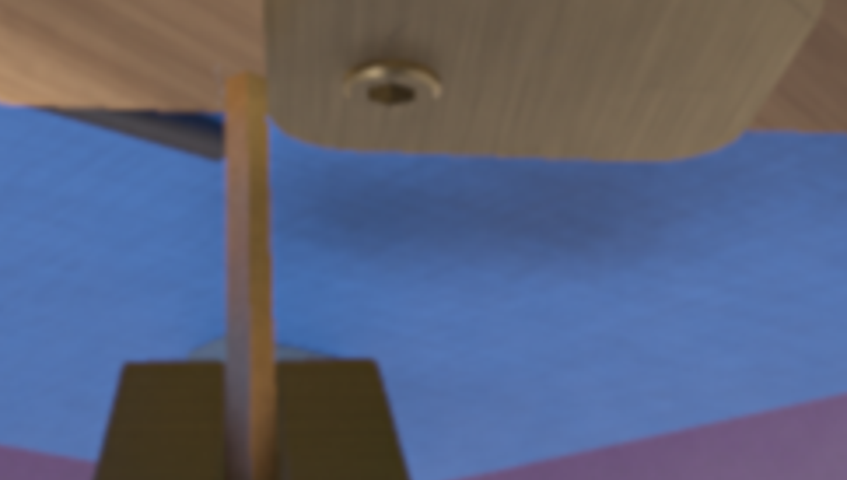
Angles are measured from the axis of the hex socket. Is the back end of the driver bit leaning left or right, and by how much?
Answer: Right, 4°
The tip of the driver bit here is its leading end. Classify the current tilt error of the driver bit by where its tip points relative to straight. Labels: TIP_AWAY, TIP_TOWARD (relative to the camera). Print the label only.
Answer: TIP_AWAY
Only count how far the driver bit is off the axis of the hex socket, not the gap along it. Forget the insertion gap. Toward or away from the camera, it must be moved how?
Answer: Away from the camera
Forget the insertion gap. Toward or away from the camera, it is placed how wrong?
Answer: Too much toward the camera
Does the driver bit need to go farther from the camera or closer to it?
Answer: Farther from the camera, by 2 mm.
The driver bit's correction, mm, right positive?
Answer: 11 mm
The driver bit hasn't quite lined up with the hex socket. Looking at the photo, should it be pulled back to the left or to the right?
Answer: It should be pulled back to the right.
